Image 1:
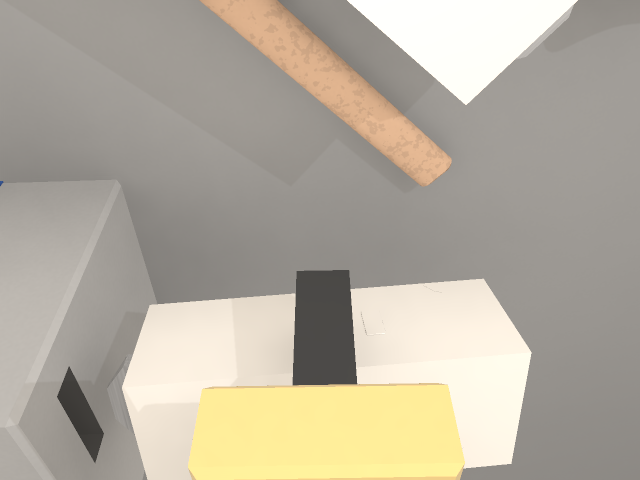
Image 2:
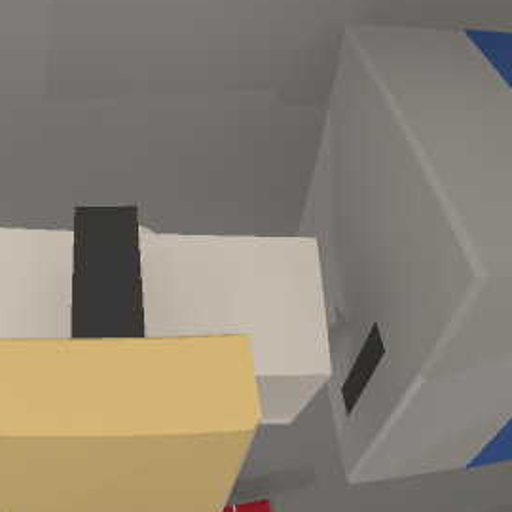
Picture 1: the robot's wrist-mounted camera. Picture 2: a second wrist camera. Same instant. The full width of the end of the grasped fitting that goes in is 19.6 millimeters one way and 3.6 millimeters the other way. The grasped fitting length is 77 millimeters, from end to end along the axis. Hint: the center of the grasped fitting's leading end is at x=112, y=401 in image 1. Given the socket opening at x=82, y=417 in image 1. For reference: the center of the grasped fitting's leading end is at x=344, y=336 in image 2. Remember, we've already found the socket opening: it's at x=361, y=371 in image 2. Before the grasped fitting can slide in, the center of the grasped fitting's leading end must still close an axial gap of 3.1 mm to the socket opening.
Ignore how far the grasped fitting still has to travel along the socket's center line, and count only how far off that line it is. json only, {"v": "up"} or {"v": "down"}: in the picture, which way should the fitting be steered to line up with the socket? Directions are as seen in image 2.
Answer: {"v": "down"}
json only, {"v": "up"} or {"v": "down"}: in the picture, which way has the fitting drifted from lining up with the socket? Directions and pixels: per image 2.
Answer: {"v": "up"}
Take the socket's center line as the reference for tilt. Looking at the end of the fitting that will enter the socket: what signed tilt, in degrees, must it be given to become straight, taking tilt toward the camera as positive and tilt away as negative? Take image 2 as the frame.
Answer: -2°
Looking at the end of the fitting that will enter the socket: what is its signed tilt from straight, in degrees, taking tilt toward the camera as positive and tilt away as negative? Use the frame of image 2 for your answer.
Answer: 2°
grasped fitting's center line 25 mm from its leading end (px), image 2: x=205, y=336
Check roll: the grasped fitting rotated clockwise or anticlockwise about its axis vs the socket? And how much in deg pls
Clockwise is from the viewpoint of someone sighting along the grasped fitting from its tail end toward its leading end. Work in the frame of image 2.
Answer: 12° clockwise
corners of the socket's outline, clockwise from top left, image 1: x=69, y=365, x=104, y=433, x=95, y=463, x=56, y=396
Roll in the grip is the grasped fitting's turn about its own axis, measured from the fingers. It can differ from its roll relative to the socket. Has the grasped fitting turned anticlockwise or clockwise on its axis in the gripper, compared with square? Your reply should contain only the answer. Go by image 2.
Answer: clockwise
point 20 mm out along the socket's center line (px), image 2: x=253, y=379
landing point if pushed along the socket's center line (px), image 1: x=96, y=402
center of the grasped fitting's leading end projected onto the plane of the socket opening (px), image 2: x=360, y=335
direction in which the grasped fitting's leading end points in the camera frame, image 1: [-1.00, 0.07, -0.05]
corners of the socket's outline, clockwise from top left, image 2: x=375, y=320, x=385, y=351, x=347, y=417, x=341, y=388
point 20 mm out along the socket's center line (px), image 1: x=191, y=413
